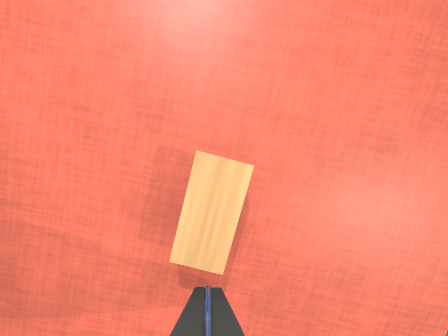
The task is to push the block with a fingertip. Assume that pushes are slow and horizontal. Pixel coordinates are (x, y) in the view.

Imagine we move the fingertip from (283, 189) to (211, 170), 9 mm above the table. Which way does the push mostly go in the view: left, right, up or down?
left

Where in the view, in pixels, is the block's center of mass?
(210, 211)

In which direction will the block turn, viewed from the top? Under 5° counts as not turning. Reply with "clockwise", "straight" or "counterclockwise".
counterclockwise
